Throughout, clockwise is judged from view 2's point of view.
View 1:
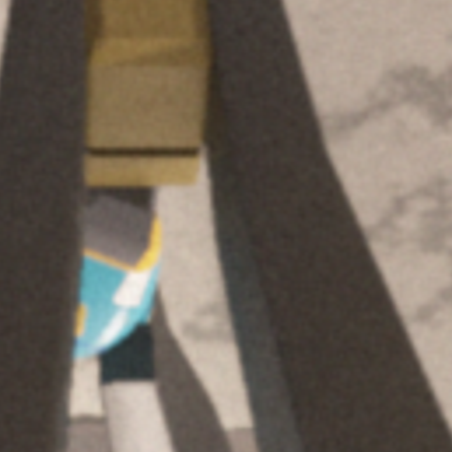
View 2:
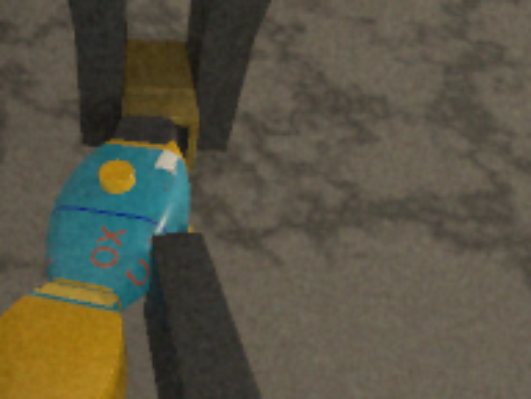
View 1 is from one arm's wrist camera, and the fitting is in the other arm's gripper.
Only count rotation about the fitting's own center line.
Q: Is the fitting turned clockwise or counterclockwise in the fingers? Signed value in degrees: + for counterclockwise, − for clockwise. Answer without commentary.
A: +11

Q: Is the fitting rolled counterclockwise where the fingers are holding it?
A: yes
